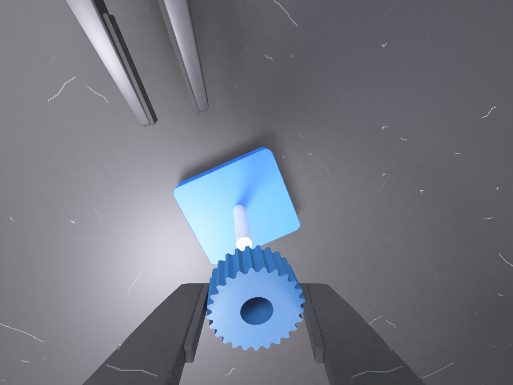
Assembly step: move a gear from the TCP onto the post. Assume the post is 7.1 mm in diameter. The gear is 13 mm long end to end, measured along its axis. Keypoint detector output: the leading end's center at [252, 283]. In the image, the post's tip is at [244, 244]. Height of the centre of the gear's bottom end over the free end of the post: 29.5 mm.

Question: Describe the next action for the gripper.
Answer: It's lined up and straight, so guide it straight on.
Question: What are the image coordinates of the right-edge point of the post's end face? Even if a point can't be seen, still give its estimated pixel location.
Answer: [252, 243]
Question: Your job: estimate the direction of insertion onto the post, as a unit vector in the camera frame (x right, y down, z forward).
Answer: [-0.10, -0.27, 0.96]
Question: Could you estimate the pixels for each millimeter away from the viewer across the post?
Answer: 2.0
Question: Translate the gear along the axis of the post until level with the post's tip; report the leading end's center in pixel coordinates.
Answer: [245, 242]
